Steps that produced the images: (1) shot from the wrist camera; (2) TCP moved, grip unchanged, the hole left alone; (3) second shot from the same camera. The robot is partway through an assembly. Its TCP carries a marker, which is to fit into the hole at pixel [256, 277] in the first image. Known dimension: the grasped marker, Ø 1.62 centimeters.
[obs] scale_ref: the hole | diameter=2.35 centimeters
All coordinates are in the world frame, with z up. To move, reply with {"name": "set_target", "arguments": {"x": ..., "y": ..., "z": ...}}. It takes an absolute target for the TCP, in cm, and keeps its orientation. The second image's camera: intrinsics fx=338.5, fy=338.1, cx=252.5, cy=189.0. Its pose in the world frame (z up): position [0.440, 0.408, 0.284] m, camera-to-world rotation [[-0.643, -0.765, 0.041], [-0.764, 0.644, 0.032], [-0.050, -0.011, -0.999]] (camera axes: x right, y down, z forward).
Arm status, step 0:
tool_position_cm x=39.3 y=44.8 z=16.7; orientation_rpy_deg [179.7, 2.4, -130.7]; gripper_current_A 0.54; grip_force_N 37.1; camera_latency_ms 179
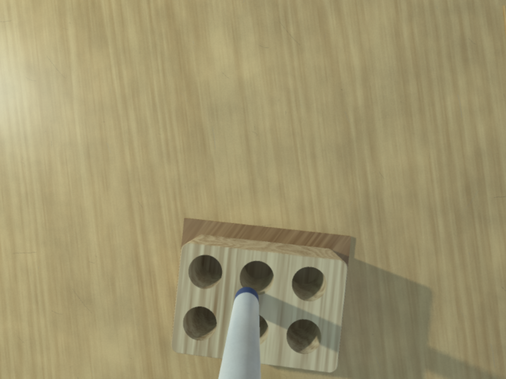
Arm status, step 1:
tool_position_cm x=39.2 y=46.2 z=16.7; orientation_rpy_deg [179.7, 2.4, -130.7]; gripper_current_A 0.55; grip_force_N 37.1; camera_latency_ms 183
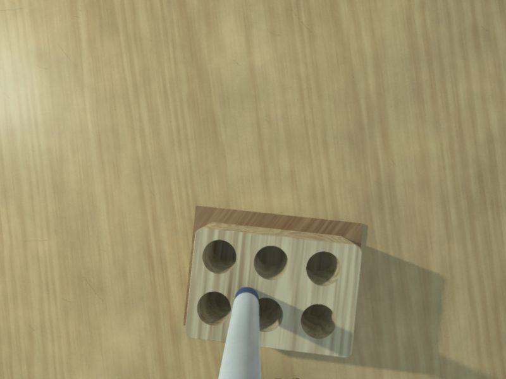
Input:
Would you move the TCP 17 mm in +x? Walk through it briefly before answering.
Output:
Now at x=39.2 y=46.2 z=16.7
Move by x=1.7 y=0.0 z=0.0
x: 39.2 + 1.7 = 40.9
y: 46.2 + 0.0 = 46.2
z: 16.7 + 0.0 = 16.7
Answer: {"name": "set_target", "arguments": {"x": 40.9, "y": 46.2, "z": 16.7}}
